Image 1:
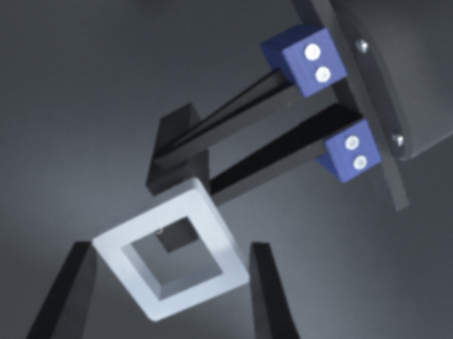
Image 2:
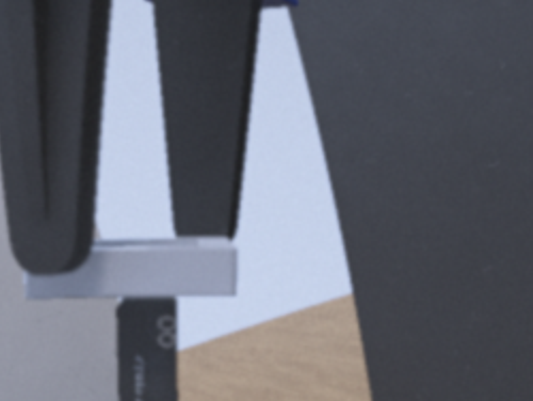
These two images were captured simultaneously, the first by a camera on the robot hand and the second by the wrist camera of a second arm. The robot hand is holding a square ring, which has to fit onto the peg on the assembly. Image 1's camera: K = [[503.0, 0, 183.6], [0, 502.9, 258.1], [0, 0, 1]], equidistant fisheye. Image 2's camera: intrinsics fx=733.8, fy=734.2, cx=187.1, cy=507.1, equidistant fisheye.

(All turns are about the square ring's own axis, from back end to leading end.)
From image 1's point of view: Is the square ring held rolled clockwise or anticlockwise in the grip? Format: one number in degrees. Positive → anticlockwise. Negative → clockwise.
29
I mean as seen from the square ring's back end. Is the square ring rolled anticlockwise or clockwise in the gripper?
Anticlockwise
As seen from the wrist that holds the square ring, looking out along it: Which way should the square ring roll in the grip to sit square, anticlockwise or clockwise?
Clockwise
